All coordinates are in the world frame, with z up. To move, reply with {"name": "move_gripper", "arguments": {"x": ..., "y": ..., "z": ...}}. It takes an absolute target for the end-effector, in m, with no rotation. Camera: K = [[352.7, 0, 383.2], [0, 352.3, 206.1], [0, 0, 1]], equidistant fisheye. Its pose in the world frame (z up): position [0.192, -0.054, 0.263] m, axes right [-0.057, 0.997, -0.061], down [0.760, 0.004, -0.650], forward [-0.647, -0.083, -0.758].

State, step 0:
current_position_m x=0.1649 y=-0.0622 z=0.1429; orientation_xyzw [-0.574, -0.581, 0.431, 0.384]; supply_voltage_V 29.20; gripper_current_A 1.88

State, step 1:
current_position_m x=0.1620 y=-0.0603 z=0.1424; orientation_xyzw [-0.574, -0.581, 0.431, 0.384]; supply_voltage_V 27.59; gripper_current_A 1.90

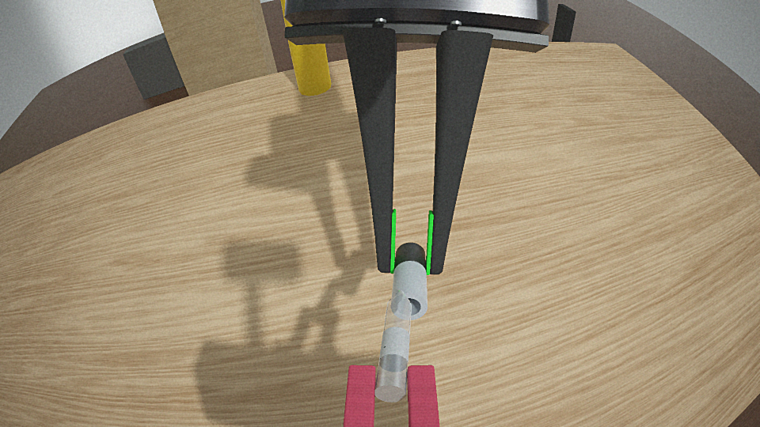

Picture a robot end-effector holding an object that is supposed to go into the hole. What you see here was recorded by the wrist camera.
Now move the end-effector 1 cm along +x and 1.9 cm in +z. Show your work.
Now at x=0.1620 y=-0.0603 z=0.1424
Move by x=0.0100 y=0.0000 z=0.0190
x: 0.1620 + 0.0100 = 0.1720
y: -0.0603 + 0.0000 = -0.0603
z: 0.1424 + 0.0190 = 0.1614
Answer: {"name": "move_gripper", "arguments": {"x": 0.1720, "y": -0.0603, "z": 0.1614}}
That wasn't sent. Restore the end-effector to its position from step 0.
{"name": "move_gripper", "arguments": {"x": 0.1649, "y": -0.0622, "z": 0.1429}}
